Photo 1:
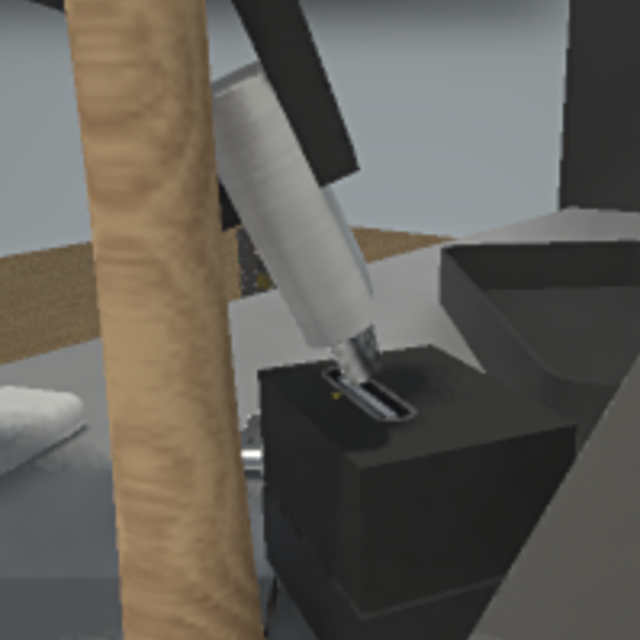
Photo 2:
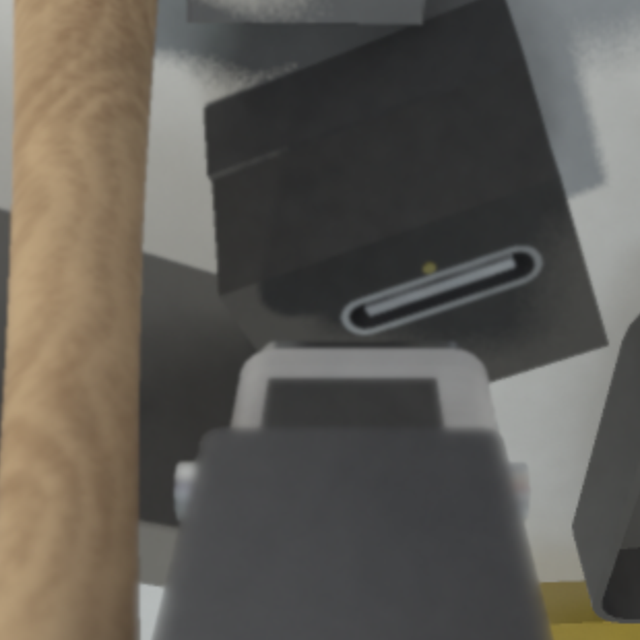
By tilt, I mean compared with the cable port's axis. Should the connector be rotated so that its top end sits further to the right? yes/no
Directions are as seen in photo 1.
yes
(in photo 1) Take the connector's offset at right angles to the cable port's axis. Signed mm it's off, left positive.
0.9 mm
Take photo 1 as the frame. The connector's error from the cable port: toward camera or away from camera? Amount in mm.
Toward camera, 14.0 mm.
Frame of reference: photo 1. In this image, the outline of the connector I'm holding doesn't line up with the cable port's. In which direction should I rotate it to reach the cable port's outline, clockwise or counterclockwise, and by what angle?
Counterclockwise, 21.7°.
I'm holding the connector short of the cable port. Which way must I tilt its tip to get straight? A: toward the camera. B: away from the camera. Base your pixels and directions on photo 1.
A
